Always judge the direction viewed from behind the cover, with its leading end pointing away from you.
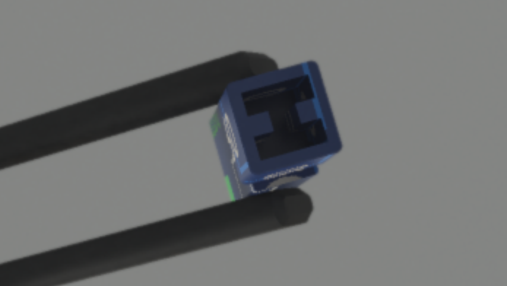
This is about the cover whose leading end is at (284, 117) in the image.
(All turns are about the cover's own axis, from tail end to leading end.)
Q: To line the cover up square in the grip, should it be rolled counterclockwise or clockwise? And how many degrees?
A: counterclockwise, 2°
